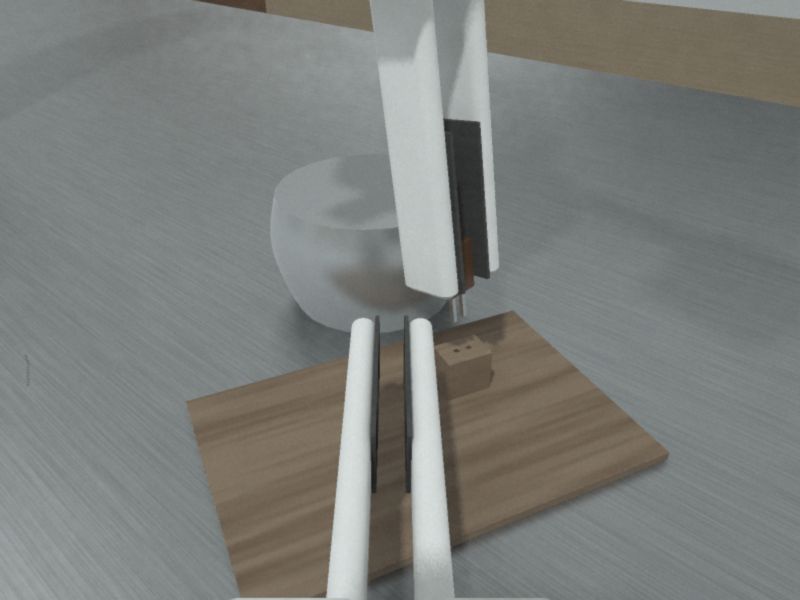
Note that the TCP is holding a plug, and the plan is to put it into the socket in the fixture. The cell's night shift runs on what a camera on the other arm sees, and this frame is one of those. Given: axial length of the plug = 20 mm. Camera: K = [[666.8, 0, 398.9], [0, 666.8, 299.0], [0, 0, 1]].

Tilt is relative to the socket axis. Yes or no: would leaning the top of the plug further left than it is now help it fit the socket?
no

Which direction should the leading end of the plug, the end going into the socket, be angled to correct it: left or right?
left

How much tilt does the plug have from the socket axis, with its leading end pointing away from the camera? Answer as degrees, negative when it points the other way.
-5.0

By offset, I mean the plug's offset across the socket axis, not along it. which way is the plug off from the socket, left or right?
left

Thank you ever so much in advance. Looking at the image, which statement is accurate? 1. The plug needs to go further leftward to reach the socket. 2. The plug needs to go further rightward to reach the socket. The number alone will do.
2

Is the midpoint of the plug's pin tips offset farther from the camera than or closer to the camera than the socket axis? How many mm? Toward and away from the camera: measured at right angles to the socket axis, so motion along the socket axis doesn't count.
2.2 mm closer

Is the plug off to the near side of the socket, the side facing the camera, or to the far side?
near

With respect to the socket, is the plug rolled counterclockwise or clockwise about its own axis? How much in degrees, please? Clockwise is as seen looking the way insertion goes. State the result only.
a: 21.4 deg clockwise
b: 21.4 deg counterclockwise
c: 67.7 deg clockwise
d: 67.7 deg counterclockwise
b

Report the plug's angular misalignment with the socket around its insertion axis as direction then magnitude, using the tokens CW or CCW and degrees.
CCW 21.4
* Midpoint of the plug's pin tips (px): [458, 318]
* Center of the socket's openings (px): [462, 348]
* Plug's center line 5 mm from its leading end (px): [457, 299]
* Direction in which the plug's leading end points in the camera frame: [0.12, 0.89, 0.45]
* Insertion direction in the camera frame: [0.01, 0.84, 0.54]
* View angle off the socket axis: 53.4 deg
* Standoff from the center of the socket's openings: 10.4 mm
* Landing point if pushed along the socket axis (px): [457, 353]
